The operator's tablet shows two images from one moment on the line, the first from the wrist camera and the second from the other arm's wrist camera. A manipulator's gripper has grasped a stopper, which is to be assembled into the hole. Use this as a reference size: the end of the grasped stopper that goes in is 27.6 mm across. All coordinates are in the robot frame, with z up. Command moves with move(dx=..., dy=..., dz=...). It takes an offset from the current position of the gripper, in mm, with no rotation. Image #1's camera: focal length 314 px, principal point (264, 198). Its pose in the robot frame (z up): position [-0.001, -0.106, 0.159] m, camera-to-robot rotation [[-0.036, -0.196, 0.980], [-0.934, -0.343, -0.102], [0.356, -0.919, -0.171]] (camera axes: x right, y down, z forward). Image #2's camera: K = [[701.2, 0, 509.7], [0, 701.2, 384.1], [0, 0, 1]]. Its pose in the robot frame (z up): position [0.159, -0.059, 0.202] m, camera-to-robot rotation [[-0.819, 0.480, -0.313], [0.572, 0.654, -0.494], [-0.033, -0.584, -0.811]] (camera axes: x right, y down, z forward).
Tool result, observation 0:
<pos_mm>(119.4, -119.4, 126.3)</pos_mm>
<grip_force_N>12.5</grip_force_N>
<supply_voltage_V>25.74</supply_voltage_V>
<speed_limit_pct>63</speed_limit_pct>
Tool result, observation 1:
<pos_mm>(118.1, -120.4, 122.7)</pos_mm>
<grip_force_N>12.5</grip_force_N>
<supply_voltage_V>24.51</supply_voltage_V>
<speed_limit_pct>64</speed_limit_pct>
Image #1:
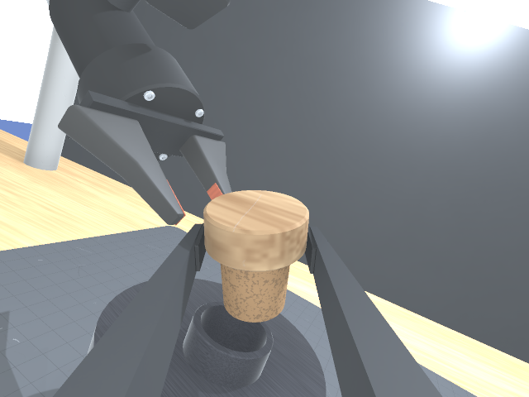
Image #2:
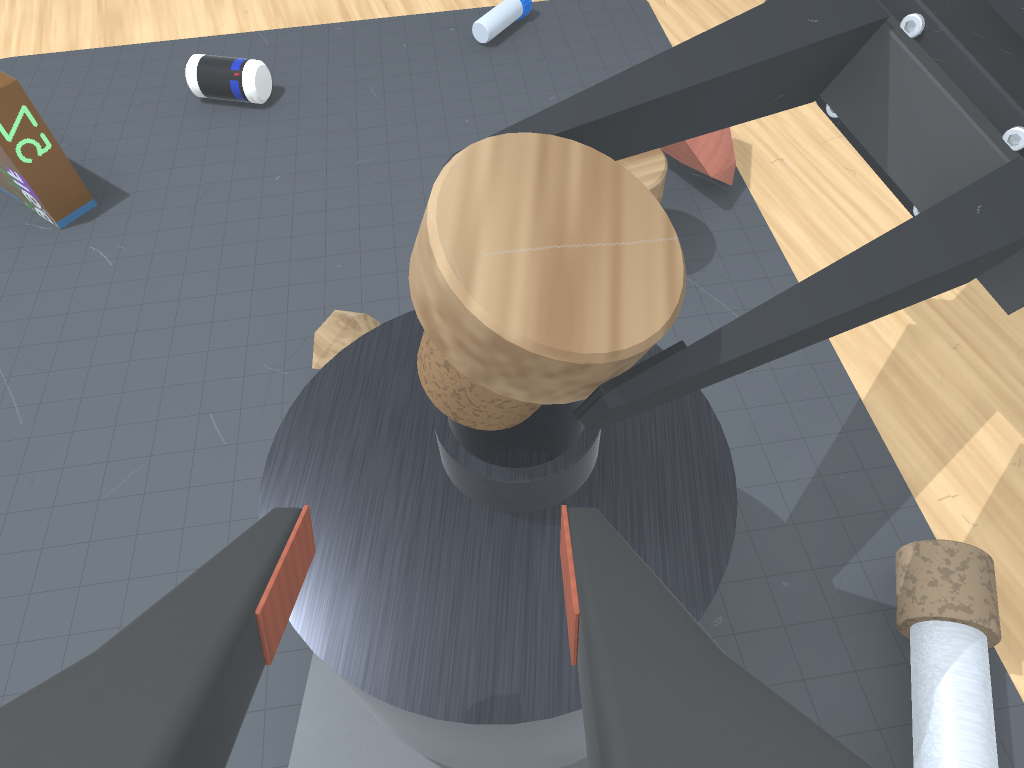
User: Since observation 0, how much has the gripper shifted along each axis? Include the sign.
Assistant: (-1.3, -1.0, -3.6)
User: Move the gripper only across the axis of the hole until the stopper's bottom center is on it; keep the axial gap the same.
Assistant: move(dx=-4.4, dy=4.4, dz=0.0)
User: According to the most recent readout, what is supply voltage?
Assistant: 24.51 V
